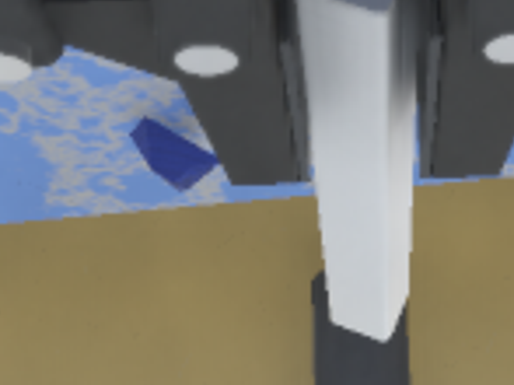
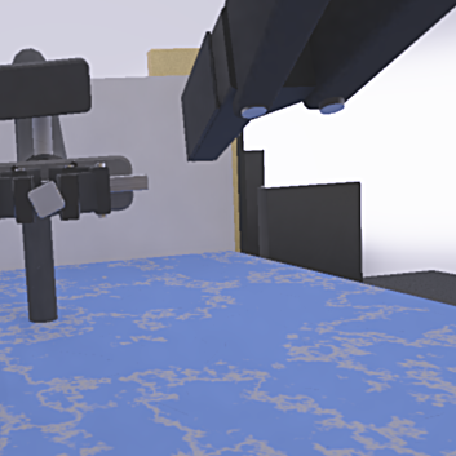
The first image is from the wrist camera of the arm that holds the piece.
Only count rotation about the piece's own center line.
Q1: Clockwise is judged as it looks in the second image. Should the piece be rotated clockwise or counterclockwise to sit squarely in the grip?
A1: Clockwise
